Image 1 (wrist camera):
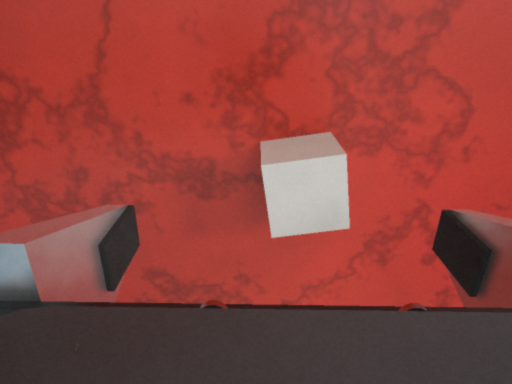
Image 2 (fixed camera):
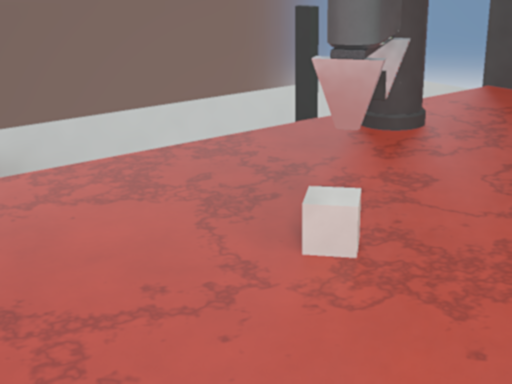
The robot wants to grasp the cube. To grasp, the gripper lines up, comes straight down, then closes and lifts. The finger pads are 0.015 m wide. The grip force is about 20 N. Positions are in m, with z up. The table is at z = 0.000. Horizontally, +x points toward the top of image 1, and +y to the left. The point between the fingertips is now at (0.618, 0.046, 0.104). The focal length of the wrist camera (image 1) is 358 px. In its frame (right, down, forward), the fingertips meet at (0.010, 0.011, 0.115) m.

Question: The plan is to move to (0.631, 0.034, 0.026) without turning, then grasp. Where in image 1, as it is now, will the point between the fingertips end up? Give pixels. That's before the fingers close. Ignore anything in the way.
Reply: (301, 128)

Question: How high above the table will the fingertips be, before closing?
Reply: 0.026 m

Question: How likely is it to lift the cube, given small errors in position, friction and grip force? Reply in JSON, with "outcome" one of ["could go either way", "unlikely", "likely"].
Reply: {"outcome": "unlikely"}

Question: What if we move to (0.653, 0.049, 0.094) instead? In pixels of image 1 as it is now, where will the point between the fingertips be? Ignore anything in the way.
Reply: (278, 114)
